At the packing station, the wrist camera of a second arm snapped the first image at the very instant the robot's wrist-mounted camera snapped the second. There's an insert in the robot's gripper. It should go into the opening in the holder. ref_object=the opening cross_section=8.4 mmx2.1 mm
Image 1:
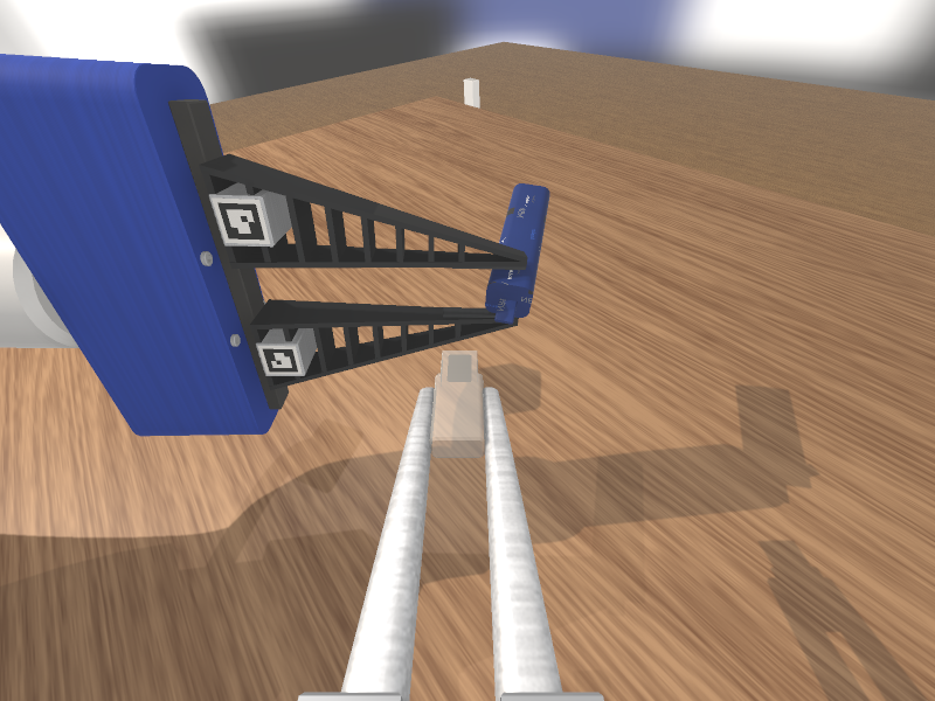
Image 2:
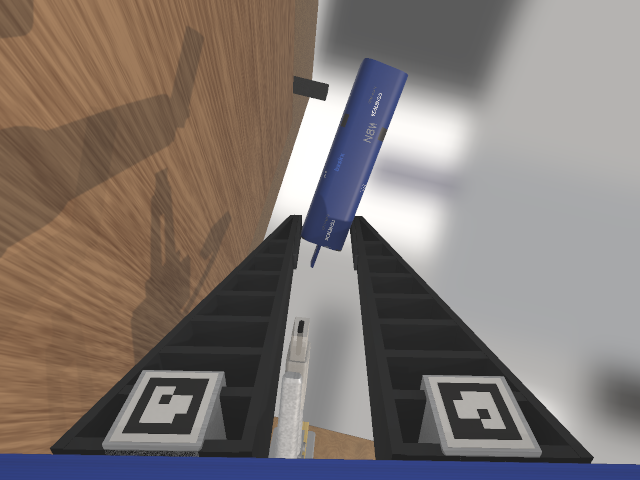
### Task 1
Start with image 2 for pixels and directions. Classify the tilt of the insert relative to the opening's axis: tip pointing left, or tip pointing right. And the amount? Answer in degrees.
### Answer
Left, 14 deg
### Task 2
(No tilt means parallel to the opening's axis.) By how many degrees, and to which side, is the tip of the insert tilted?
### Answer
14° to the left
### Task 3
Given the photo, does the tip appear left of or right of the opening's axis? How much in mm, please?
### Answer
Right, 2.3 mm
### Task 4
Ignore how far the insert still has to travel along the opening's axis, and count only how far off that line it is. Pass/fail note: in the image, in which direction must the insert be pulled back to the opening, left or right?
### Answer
Left
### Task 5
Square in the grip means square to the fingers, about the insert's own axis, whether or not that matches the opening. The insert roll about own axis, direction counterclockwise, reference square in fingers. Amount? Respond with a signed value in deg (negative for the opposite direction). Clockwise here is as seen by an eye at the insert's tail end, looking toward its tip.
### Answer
3
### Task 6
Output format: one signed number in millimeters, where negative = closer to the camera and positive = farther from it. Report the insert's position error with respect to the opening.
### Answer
17.1
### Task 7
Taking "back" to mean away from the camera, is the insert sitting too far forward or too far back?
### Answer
too far back
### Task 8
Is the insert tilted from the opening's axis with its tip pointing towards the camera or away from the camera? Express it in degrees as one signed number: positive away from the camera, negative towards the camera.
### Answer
-12
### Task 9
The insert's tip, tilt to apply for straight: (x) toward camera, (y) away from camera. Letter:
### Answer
y
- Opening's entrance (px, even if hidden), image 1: [459, 357]
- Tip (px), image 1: [503, 322]
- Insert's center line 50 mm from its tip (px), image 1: [520, 243]
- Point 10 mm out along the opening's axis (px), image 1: [460, 340]
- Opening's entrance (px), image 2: [300, 326]
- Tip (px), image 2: [311, 265]
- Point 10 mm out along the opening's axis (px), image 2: [302, 306]
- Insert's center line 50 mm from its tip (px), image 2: [351, 156]
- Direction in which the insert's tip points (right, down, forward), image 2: [-0.34, 0.92, 0.18]
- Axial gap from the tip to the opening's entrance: 20.2 mm
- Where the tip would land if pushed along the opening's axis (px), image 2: [308, 303]
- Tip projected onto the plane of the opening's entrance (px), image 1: [507, 354]
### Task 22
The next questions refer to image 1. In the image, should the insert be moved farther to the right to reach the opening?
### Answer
No
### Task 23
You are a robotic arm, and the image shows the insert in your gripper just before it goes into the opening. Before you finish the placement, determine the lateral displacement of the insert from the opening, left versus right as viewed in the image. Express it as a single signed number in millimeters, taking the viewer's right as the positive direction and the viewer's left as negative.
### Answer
+17.3 mm
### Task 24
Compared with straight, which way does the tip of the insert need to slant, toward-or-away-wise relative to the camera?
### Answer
Toward the camera
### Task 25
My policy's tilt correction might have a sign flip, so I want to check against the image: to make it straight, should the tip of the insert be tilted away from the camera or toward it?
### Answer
The tip should be tilted toward the camera.
